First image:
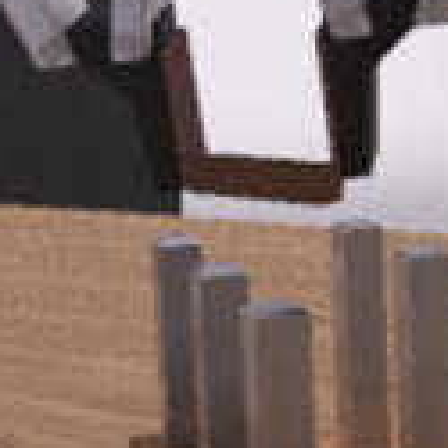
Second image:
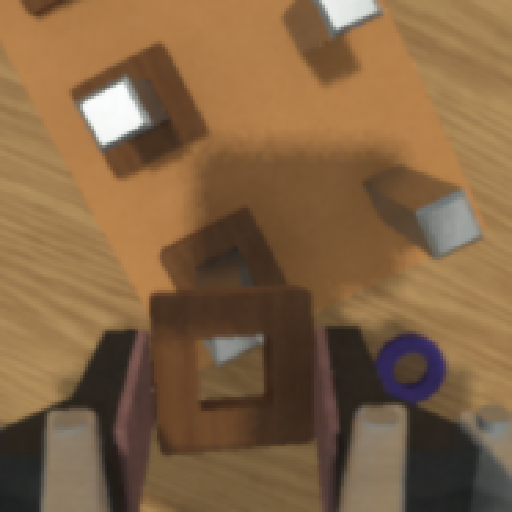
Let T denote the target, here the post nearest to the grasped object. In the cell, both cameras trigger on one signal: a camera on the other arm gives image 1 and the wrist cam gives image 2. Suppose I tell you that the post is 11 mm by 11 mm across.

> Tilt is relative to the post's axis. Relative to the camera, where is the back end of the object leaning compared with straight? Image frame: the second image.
Toward the camera

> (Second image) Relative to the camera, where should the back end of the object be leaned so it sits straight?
Away from the camera

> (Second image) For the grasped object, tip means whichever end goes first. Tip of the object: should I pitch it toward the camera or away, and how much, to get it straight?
Toward, 5°

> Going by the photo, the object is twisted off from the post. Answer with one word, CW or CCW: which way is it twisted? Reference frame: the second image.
CW

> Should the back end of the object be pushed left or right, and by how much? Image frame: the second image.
Left, 7°
